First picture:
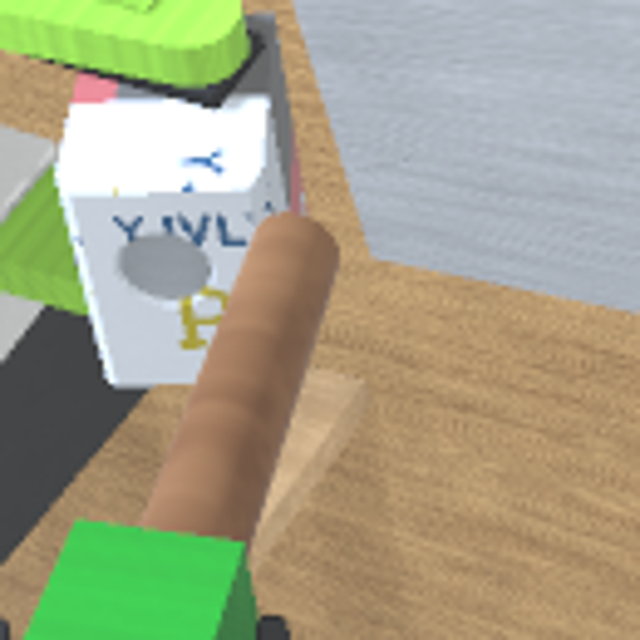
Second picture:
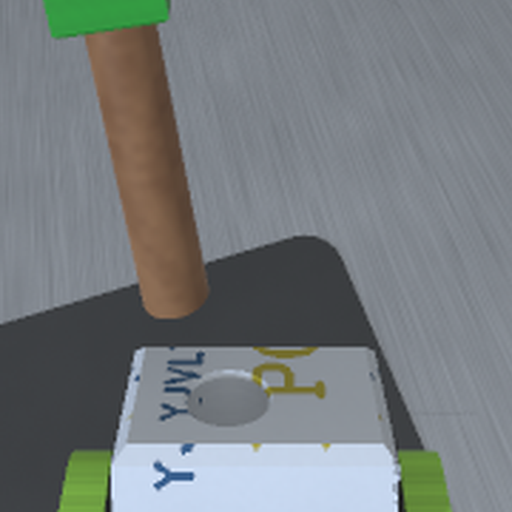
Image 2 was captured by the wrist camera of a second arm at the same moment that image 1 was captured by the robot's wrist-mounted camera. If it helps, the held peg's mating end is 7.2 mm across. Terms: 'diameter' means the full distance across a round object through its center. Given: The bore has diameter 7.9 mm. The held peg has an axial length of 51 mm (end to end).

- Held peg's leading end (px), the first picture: (296, 250)
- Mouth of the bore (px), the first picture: (165, 270)
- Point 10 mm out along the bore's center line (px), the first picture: (151, 365)
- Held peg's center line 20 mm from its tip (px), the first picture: (232, 430)
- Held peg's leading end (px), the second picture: (176, 295)
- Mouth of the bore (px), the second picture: (227, 397)
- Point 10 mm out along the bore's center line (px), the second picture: (227, 300)
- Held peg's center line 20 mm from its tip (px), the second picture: (142, 134)
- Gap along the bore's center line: 3.7 mm
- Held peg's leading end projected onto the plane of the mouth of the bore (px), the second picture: (176, 327)
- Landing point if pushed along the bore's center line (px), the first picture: (298, 215)
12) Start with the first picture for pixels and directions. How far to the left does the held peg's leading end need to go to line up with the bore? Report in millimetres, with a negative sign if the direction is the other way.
+10.7
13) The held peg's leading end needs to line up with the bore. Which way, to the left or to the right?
Left
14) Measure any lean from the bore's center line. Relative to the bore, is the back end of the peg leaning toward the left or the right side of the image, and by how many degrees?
Toward the left side, 11 degrees
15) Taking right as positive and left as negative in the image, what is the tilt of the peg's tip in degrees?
11°
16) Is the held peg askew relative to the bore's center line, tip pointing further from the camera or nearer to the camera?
Further
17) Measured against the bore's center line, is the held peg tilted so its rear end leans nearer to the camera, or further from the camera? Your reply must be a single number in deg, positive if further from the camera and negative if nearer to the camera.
-6
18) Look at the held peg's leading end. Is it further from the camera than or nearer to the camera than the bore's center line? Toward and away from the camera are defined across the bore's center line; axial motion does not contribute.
Nearer
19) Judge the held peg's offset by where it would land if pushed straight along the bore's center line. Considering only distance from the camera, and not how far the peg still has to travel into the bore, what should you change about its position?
Move it farther from the camera
